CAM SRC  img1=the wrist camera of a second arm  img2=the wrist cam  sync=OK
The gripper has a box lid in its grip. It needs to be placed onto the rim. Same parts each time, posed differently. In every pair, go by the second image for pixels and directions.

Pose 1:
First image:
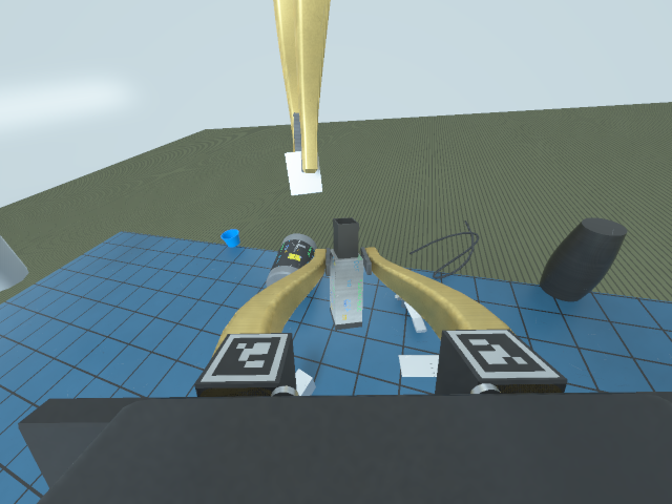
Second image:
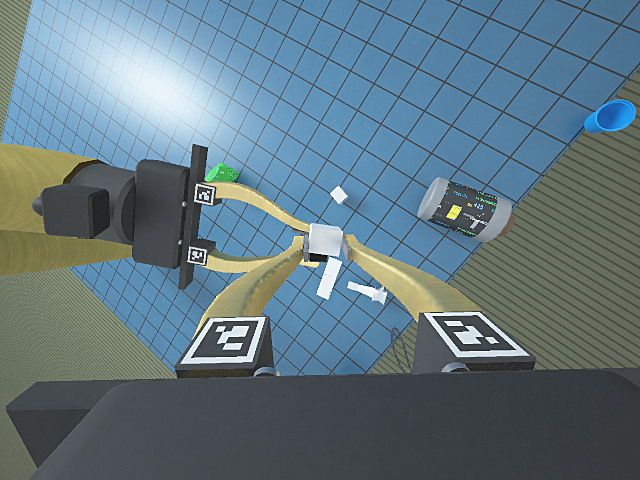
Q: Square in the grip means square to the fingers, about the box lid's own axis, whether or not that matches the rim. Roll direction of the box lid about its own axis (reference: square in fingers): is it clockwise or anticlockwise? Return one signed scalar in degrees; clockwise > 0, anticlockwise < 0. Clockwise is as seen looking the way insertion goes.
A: 10
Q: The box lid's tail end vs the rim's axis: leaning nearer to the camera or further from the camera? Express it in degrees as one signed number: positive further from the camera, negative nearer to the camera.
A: -5
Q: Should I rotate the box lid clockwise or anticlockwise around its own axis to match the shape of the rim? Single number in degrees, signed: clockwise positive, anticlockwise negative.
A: -5
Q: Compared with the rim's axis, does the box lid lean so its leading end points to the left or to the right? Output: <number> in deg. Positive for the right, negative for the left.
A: -2
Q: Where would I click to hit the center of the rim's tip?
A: (318,255)
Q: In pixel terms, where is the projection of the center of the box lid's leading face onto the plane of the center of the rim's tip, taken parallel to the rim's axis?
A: (321,229)

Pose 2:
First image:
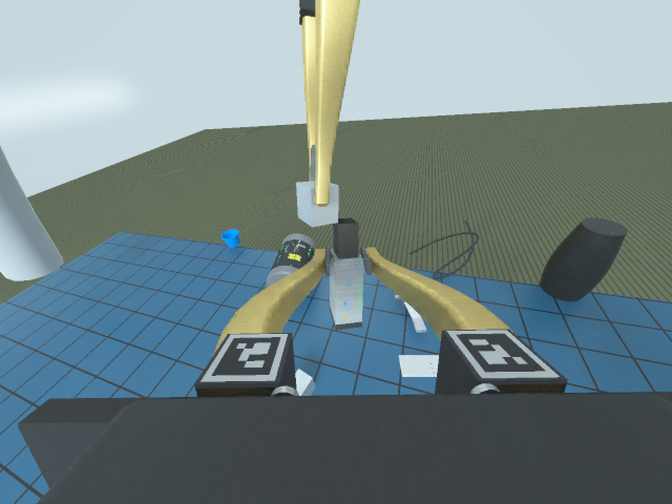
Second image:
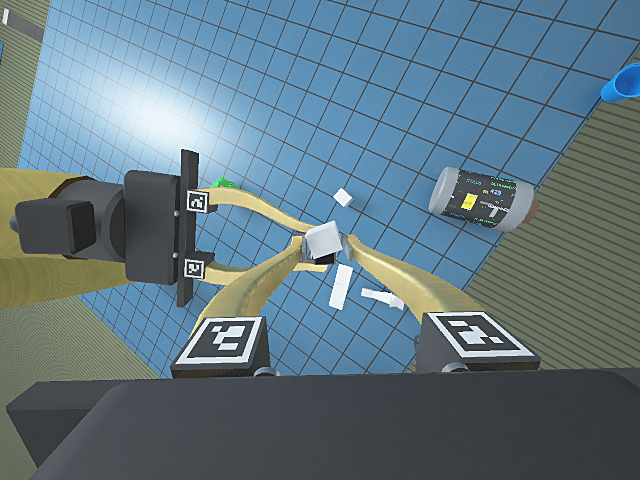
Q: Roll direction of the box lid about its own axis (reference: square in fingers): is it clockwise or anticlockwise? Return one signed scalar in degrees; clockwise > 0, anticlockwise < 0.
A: -20
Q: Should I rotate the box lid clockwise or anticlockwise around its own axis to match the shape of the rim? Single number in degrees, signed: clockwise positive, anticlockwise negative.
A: 20
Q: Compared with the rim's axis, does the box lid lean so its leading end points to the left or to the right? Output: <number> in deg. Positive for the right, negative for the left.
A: 5
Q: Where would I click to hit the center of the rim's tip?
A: (324,256)
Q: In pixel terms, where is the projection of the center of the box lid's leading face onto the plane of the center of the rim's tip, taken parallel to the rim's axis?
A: (325,235)

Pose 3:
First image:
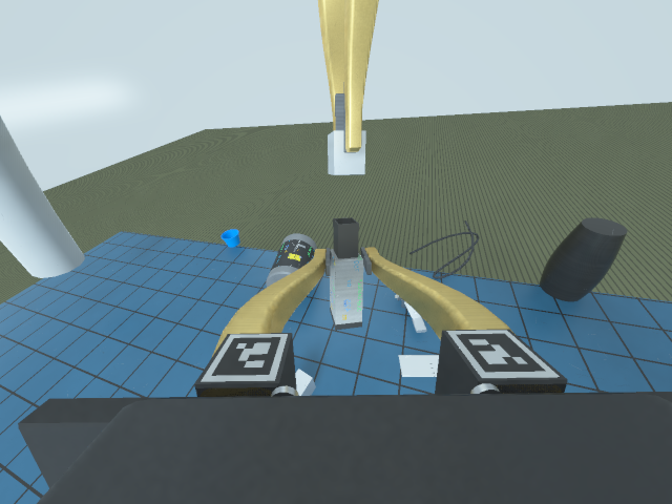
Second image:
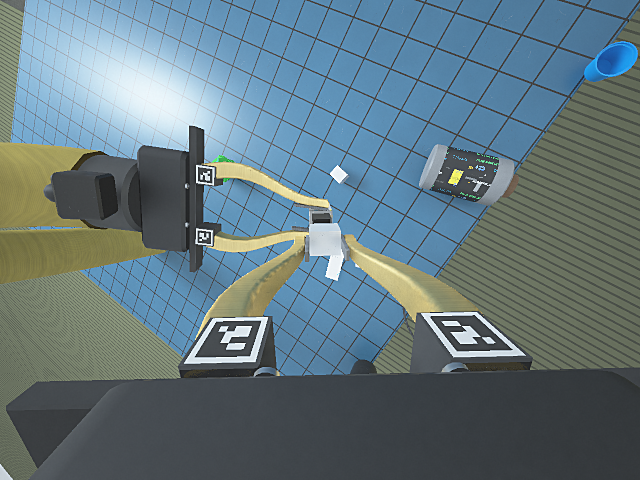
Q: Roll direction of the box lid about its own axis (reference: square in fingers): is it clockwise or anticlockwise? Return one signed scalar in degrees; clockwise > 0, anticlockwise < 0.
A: 0
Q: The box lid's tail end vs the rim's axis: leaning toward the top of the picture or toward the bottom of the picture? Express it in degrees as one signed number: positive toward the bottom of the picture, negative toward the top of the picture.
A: 0
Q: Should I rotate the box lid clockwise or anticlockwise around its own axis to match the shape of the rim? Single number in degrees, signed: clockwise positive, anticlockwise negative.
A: 0
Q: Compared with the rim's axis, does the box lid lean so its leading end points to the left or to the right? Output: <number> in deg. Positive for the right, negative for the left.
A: 0
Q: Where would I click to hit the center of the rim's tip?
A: (321,225)
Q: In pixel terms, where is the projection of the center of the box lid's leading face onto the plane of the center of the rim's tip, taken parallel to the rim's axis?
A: (321,225)

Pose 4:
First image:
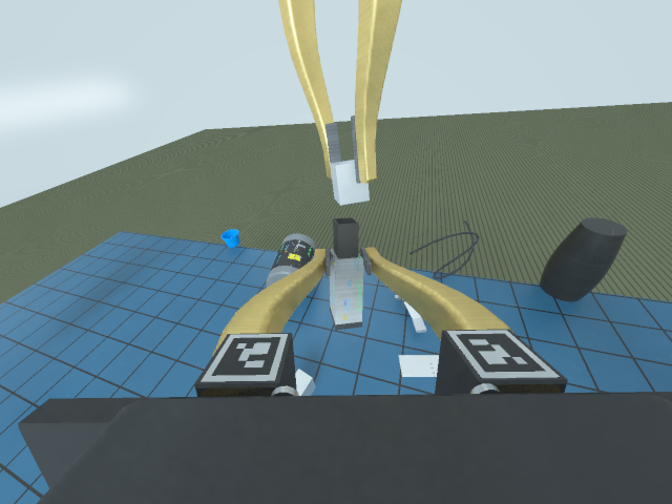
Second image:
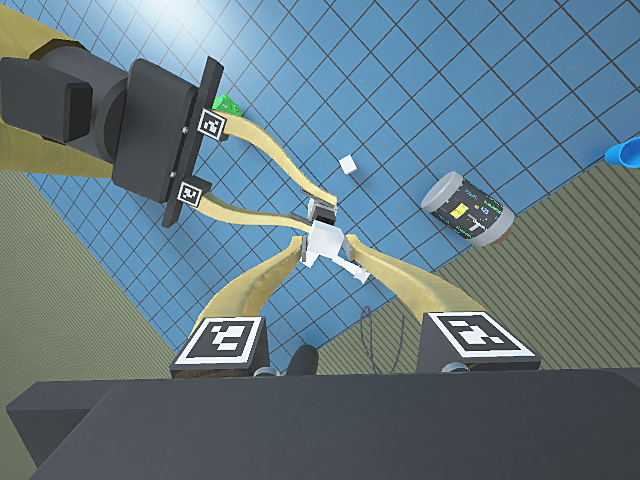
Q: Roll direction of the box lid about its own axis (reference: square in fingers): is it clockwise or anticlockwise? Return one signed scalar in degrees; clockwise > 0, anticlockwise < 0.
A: 21
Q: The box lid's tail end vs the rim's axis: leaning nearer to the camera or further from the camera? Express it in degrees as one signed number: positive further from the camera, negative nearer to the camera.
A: -8
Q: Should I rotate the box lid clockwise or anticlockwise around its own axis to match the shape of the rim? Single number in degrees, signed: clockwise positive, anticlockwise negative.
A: -2
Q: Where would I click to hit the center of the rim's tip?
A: (324,224)
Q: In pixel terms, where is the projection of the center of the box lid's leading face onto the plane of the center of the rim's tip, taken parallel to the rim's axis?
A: (322,227)

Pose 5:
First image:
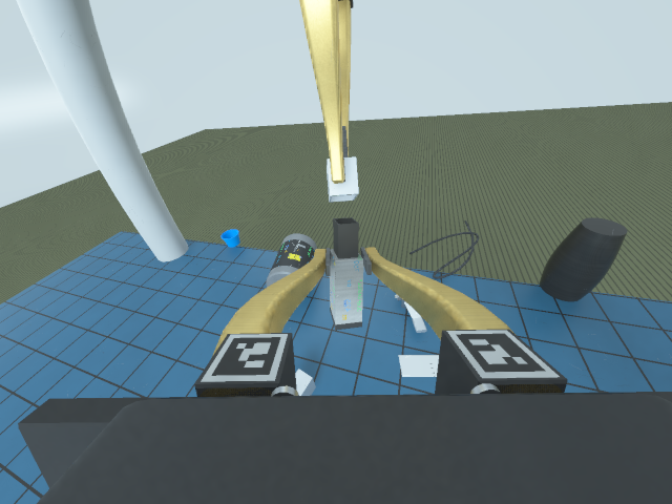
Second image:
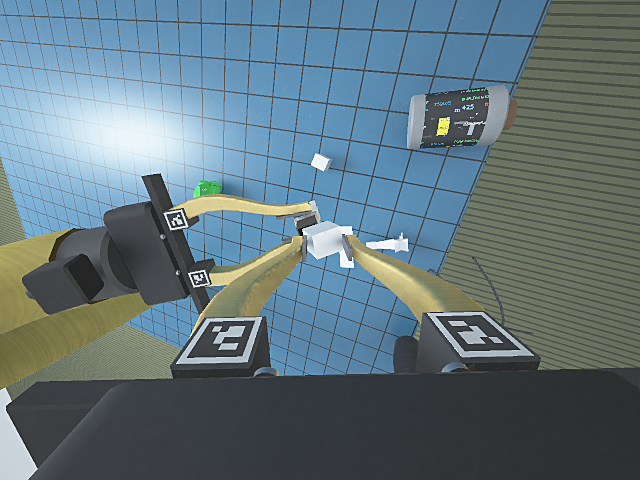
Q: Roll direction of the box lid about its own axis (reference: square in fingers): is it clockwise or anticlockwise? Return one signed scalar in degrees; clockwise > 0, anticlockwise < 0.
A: -13
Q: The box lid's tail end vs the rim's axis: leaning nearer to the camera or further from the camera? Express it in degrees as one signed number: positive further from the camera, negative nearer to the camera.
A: -5
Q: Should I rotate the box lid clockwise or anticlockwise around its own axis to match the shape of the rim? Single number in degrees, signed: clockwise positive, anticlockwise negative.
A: -7
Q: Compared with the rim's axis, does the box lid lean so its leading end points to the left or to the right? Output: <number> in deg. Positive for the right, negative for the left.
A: -18
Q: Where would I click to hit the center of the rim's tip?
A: (308,232)
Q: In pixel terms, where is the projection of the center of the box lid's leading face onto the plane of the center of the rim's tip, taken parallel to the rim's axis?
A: (316,229)

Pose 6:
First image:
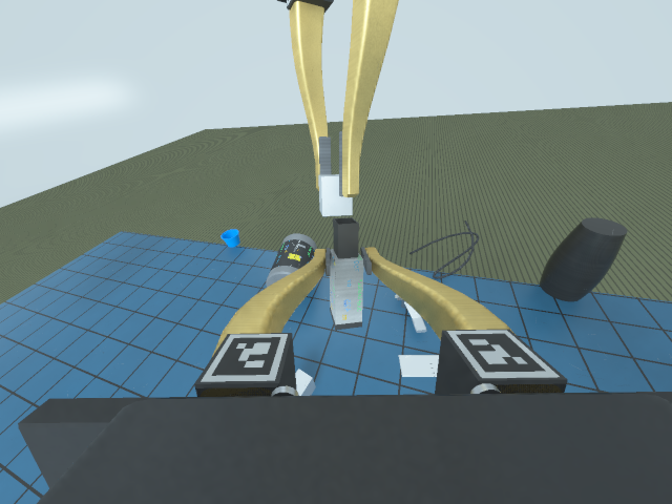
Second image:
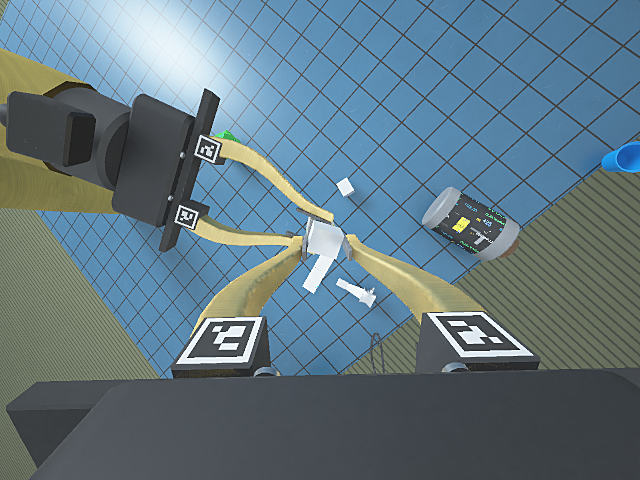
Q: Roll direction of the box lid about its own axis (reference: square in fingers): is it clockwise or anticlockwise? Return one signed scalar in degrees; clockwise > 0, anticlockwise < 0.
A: 18
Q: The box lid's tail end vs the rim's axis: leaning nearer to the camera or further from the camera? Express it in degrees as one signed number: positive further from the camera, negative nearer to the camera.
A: 0
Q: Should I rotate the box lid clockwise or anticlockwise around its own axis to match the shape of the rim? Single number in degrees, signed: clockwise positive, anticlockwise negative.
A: -3
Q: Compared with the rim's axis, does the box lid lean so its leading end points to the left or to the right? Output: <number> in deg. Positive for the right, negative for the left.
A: 0
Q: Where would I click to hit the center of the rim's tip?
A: (321,240)
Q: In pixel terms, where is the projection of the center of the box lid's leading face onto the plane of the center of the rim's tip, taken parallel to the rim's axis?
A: (323,232)
